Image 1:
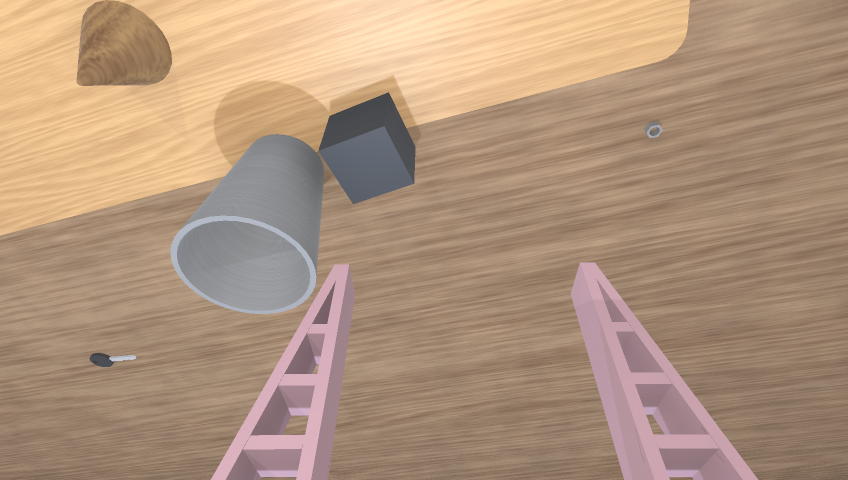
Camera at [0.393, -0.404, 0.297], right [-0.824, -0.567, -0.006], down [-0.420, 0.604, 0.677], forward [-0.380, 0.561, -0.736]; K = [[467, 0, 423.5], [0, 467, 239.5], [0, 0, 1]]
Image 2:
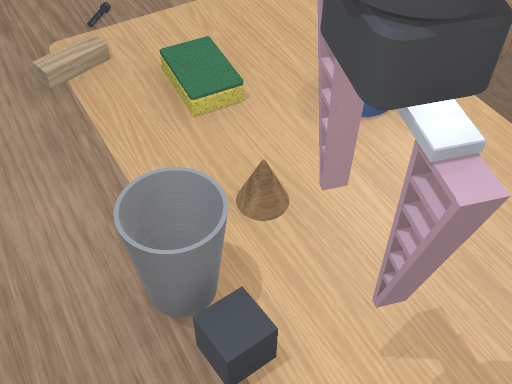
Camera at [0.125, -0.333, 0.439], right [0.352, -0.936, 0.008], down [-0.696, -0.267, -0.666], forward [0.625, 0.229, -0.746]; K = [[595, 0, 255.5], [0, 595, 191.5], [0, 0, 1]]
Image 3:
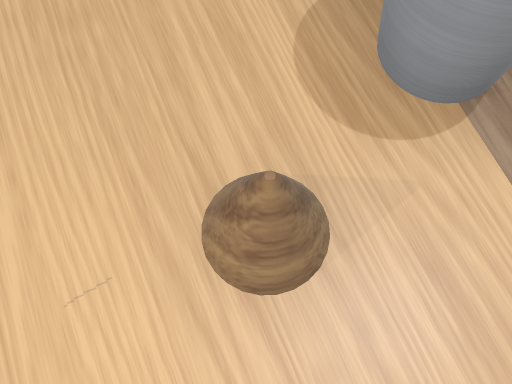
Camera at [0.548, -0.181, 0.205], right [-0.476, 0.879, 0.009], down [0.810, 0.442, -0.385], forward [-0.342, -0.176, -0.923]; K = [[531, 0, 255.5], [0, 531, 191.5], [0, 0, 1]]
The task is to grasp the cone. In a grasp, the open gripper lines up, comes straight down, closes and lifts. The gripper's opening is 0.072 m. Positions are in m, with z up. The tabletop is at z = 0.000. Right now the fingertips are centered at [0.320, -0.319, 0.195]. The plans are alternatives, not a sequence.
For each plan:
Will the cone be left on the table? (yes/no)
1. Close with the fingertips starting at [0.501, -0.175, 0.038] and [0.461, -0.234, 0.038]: no
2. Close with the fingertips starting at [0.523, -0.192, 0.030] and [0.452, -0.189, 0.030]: yes
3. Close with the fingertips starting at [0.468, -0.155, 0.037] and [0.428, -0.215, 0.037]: yes
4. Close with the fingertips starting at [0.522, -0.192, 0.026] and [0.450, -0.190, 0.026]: yes
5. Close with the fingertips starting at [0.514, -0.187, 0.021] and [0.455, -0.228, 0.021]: no
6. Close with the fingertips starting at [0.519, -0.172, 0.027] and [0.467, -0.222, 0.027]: no
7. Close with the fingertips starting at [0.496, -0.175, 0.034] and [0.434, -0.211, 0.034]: yes
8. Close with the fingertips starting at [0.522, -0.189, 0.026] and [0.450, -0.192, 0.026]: yes
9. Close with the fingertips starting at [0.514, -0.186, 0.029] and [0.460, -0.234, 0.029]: no
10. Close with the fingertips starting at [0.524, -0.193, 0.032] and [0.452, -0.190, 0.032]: yes
